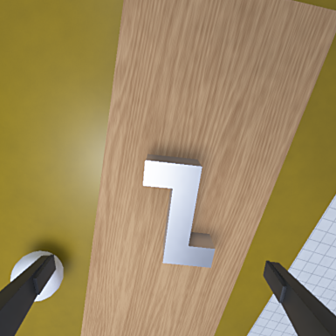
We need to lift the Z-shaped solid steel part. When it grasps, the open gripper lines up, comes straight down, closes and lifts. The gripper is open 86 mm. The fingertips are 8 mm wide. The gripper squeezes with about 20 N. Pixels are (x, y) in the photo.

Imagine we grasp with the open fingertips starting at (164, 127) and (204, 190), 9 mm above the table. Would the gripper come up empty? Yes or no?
Yes
